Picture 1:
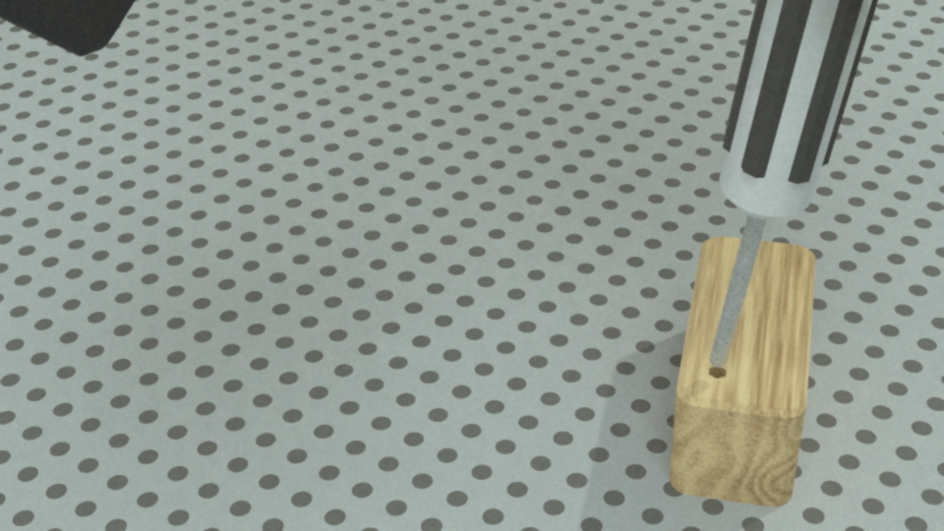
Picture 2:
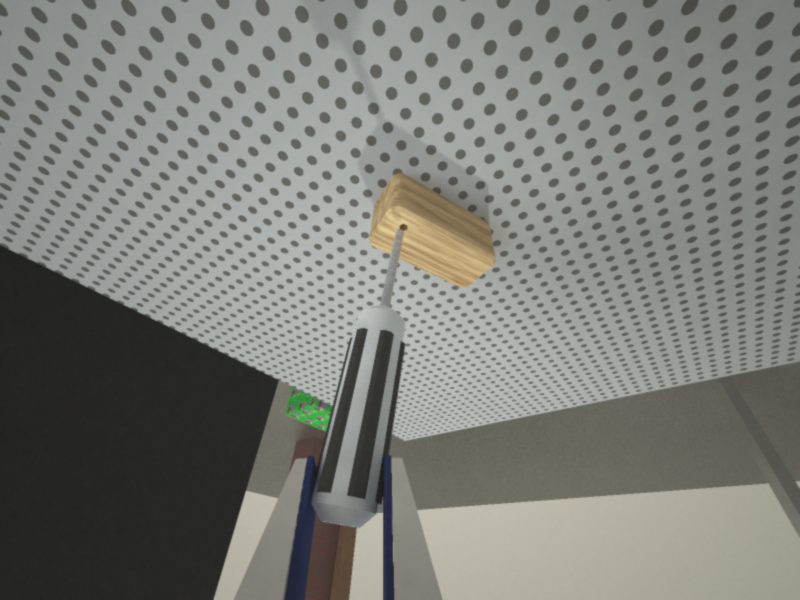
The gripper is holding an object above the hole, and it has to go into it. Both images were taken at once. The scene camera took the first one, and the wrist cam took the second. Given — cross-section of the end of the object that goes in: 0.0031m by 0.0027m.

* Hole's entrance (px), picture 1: (717, 372)
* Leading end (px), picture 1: (717, 362)
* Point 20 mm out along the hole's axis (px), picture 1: (726, 284)
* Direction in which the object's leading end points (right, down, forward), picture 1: [-0.07, 0.75, 0.66]
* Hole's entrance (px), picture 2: (403, 227)
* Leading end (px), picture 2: (399, 231)
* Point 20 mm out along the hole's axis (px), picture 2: (401, 264)
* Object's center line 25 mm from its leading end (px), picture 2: (389, 284)
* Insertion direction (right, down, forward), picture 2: [0.05, -0.77, 0.64]
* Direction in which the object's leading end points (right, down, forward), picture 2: [0.14, -0.81, 0.57]
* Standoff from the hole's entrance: 3.6 mm
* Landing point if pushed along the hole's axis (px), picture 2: (400, 225)
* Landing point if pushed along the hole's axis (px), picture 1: (716, 377)
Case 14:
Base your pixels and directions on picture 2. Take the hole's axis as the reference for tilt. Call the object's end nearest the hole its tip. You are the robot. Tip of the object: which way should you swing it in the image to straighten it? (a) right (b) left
b
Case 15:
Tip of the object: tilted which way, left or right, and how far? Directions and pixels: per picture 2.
5° to the right
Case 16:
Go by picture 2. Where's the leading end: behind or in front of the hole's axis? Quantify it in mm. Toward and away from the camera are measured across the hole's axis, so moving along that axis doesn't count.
0.8 mm in front
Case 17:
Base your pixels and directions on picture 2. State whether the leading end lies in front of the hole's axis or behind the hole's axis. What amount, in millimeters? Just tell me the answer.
0.8 mm in front
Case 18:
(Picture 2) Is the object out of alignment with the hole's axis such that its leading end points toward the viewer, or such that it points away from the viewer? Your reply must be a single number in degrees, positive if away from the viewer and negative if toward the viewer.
-5
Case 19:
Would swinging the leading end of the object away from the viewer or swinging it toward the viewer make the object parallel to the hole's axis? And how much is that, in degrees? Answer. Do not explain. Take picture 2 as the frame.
5 degrees away
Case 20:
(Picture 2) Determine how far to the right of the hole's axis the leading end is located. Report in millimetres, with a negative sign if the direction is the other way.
-1.3
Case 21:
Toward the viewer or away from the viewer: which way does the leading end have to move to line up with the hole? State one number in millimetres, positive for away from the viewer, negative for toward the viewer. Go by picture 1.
+1.5
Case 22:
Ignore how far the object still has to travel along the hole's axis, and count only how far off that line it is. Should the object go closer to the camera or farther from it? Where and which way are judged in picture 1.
Farther
